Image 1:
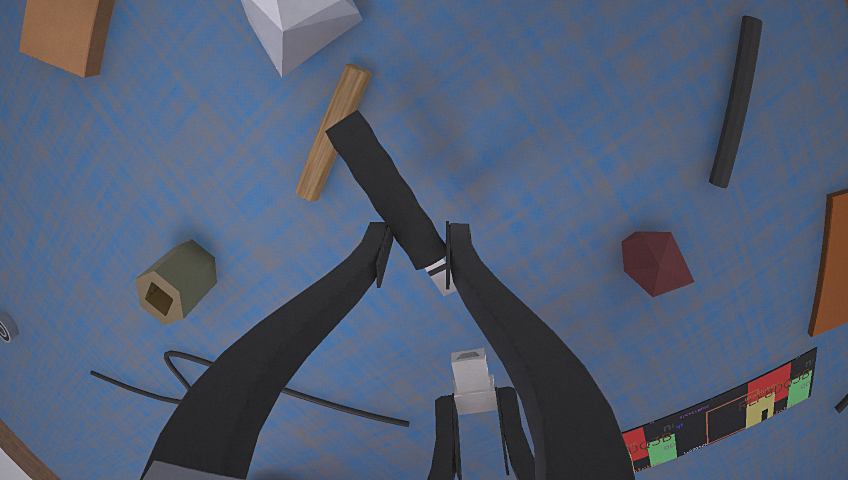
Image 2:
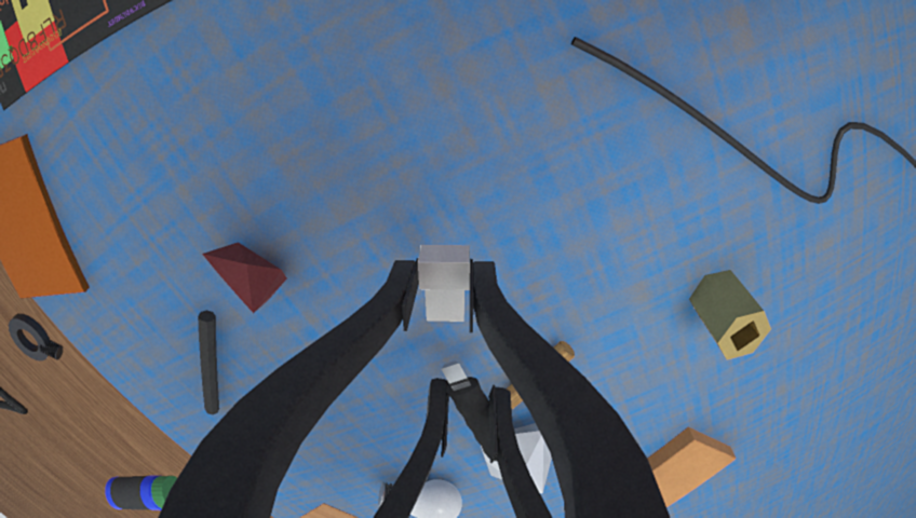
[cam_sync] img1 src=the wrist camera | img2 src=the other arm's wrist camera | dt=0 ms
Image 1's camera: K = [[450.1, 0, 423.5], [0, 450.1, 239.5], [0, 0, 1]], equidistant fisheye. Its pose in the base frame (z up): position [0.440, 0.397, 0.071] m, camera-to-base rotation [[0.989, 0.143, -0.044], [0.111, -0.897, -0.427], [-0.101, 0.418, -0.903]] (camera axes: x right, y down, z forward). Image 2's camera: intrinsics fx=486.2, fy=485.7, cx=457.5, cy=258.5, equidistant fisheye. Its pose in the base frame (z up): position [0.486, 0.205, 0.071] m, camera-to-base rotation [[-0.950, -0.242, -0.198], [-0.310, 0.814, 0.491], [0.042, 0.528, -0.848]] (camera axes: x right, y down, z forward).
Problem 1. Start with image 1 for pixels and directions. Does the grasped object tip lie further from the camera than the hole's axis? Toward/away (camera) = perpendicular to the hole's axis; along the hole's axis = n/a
yes
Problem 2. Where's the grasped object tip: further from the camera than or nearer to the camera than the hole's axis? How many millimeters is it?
2.2 mm further
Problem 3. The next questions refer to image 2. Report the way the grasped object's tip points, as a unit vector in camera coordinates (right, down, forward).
[-0.35, -0.77, -0.53]
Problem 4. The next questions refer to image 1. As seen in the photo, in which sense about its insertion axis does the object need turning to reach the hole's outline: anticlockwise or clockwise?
anticlockwise
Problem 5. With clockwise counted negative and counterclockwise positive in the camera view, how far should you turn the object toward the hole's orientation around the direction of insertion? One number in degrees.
+7°
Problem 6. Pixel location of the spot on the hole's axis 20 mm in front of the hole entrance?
[458, 306]
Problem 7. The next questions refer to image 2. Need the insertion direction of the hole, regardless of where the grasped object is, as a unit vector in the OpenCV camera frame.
[0.00, -0.83, -0.56]
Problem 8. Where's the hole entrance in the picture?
[445, 315]
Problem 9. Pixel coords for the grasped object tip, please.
[449, 364]
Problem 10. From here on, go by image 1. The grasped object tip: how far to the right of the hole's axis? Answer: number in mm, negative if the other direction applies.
-0.8
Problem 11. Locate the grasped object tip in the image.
[453, 290]
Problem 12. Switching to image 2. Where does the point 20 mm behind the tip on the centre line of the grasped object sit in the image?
[468, 397]
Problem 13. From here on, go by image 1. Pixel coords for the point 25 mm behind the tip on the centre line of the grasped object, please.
[412, 228]
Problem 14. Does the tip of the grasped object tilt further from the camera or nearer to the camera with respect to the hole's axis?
nearer
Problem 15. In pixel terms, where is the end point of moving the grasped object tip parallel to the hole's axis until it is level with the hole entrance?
[465, 352]
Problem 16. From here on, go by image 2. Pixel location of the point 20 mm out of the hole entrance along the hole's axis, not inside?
[446, 358]
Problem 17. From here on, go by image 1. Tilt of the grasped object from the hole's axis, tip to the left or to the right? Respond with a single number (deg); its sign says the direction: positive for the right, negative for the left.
20
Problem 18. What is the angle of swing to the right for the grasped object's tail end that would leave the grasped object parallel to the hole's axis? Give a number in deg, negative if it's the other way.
20
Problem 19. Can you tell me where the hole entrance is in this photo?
[468, 355]
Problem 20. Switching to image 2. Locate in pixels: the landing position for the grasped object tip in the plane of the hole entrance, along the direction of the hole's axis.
[448, 311]
